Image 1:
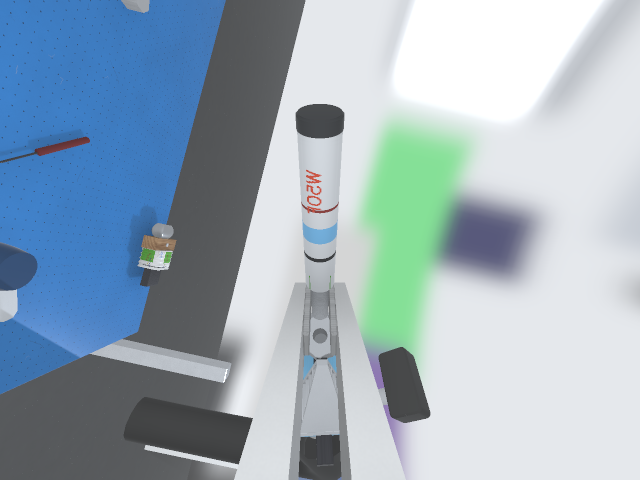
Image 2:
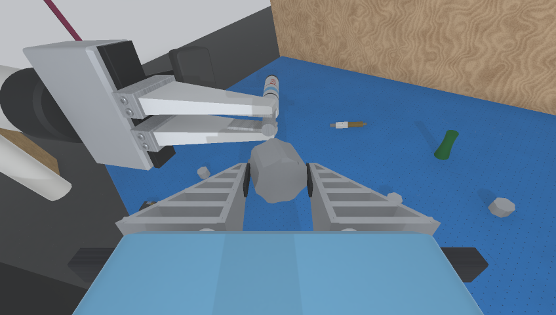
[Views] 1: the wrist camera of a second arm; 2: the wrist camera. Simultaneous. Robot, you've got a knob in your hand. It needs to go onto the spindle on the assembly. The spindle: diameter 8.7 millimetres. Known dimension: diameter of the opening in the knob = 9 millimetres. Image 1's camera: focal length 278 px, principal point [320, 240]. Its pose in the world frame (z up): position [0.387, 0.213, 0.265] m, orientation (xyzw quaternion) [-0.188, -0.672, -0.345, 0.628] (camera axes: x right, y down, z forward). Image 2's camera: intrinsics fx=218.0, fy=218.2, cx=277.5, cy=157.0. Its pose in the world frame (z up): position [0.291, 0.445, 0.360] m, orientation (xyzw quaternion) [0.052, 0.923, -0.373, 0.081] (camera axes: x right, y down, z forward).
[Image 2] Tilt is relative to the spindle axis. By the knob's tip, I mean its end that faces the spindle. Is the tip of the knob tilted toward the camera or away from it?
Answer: away
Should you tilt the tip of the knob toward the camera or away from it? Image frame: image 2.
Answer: toward
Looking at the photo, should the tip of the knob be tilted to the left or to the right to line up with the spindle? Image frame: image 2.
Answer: To the right.
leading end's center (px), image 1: [320, 335]
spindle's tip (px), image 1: [319, 312]
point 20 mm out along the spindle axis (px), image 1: [319, 331]
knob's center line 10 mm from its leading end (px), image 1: [320, 338]
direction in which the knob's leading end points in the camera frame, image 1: [-0.04, -0.50, -0.86]
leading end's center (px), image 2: [272, 159]
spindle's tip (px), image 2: [268, 130]
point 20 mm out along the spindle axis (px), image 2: [266, 148]
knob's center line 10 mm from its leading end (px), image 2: [277, 171]
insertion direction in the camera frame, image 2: [0.00, -0.58, 0.81]
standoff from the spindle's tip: 31.0 mm
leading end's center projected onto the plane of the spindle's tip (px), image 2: [273, 129]
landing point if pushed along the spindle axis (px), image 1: [320, 307]
